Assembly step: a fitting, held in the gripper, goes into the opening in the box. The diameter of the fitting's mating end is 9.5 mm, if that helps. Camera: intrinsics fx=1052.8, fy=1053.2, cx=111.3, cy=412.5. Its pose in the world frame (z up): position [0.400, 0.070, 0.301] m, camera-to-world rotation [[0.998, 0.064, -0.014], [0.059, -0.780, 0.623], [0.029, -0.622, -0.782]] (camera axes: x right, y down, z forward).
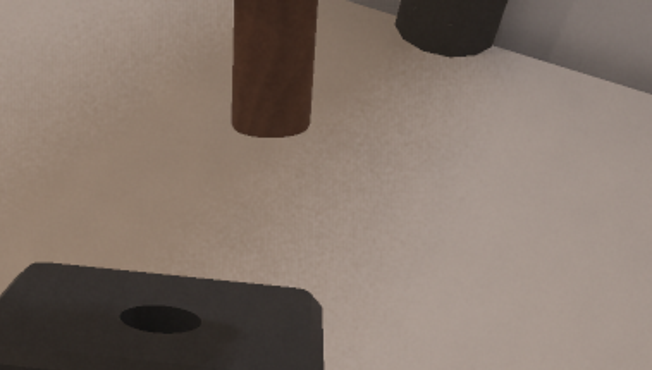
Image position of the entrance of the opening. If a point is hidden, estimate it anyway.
x=160, y=318
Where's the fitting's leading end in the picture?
x=270, y=126
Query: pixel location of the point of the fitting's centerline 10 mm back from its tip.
x=274, y=40
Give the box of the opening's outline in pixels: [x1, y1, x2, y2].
[119, 305, 201, 333]
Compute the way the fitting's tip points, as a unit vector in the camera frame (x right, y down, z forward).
[0.04, 0.84, 0.53]
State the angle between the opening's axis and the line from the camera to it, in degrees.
70°
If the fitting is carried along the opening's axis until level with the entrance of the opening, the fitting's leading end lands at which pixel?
x=247, y=324
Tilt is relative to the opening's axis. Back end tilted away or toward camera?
toward
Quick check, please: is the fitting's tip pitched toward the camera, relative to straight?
No
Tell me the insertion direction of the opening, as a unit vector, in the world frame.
[0.00, -0.45, -0.89]
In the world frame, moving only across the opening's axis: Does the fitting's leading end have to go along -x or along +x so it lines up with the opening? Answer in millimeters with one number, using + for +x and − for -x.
-11.5
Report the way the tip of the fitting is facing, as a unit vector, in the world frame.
[0.08, -0.32, -0.94]
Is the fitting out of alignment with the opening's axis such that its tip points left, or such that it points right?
right
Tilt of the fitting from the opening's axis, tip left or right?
right
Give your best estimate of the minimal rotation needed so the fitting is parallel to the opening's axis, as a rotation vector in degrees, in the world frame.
[-7, 4, -2]
